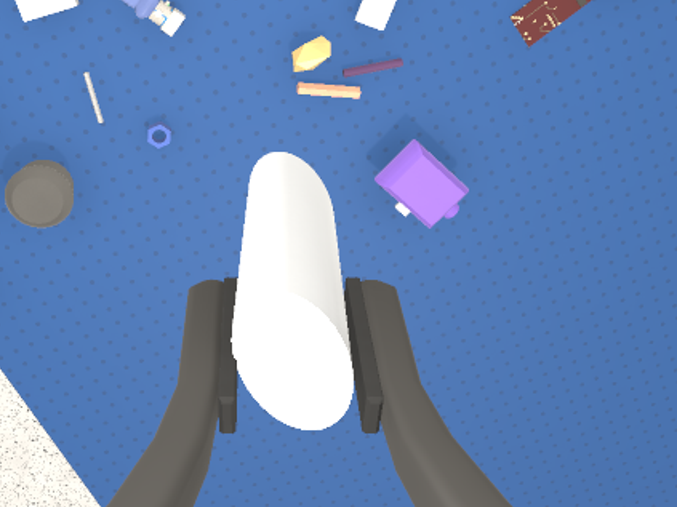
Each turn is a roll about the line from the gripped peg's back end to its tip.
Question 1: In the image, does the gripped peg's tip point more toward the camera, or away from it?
Away

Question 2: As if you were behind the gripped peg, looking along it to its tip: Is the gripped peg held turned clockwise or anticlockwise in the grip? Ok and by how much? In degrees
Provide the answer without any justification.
20 degrees anticlockwise
